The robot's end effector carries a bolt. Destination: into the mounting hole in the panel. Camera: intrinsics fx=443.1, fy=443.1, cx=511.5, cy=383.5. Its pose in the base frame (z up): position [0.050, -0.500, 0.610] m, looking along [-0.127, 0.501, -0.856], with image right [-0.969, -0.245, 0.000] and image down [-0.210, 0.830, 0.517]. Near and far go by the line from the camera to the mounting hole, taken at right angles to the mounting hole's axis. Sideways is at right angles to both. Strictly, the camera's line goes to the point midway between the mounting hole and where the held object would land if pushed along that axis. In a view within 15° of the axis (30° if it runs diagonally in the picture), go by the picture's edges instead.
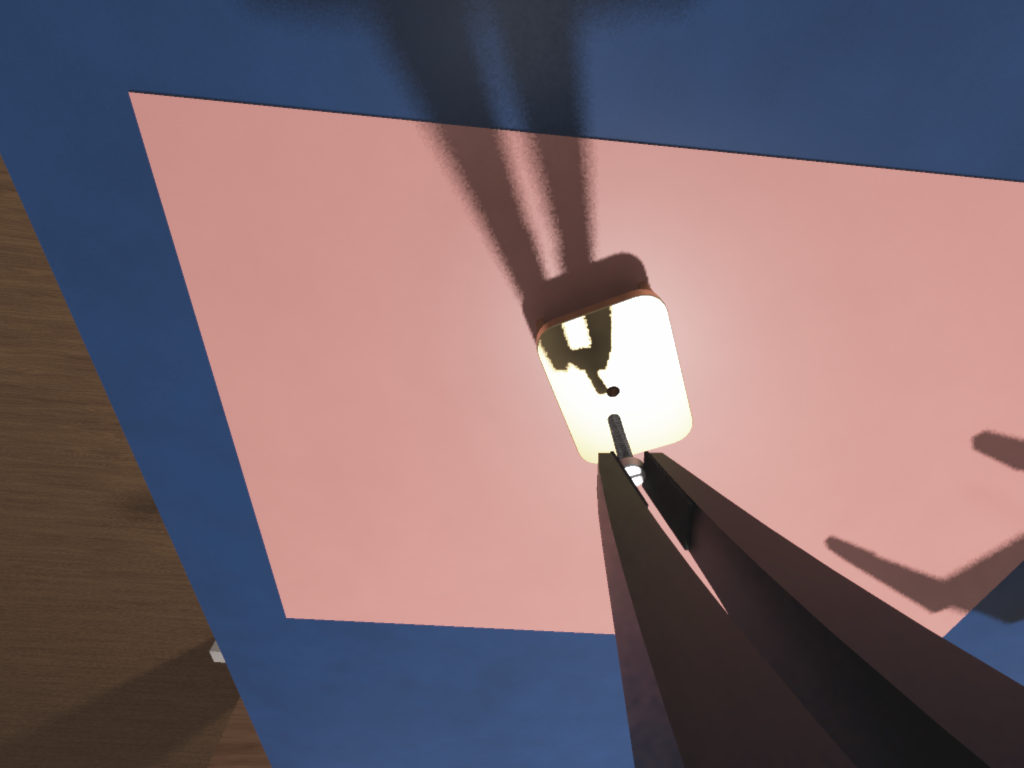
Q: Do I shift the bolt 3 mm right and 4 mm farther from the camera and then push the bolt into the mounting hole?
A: No. That move goes the wrong way. Shift the bolt 3 mm right and 4 mm closer to the camera. Then guide it straight in.
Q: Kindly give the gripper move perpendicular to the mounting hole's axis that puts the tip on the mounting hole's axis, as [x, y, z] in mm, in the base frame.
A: [-0.2, -4.8, 0.0]
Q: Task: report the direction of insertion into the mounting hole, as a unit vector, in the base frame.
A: [0.00, 0.00, -1.00]
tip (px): [613, 418]
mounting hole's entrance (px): [613, 391]
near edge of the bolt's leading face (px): [612, 413]
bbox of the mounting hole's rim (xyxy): [606, 385, 620, 397]
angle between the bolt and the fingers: 20 degrees
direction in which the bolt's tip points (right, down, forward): [0.02, -0.52, 0.86]
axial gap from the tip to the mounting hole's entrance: 11 mm
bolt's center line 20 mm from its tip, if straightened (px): [625, 454]
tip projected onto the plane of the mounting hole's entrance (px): [608, 401]
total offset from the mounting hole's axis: 5 mm
